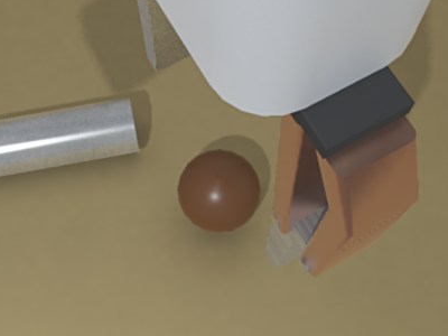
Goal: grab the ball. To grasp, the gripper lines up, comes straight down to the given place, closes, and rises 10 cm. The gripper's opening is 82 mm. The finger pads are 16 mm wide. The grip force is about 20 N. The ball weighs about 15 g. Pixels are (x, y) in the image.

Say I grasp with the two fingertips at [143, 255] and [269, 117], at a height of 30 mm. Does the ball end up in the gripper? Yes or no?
No
